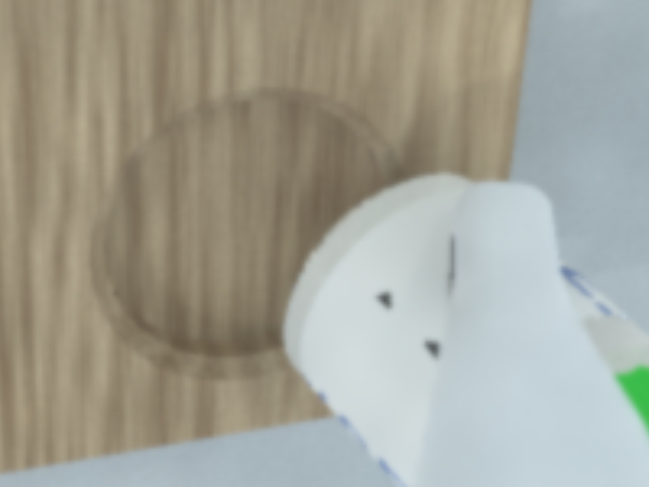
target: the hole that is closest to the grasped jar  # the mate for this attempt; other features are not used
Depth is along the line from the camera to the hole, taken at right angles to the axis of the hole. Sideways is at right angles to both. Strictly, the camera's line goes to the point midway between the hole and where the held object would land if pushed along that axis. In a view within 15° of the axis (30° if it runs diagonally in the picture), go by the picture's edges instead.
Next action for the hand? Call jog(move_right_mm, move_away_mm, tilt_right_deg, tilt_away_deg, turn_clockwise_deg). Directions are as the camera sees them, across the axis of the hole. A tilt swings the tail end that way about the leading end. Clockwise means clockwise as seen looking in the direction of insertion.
jog(-9.9, -9.6, -8, -18, 0)
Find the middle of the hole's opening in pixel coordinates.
(256, 240)
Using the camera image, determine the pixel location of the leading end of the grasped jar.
(382, 271)
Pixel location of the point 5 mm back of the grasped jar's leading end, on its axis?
(408, 297)
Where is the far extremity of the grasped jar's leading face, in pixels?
(411, 325)
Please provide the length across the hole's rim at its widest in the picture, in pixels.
297 px
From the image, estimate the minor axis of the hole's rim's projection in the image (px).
246 px
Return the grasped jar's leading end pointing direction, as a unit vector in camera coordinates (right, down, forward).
[-0.61, -0.55, 0.57]
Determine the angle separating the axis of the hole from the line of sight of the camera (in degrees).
33°
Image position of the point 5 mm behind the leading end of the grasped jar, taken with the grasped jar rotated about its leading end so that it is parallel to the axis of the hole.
(398, 293)
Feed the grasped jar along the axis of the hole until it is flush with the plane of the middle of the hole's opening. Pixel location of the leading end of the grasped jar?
(365, 248)
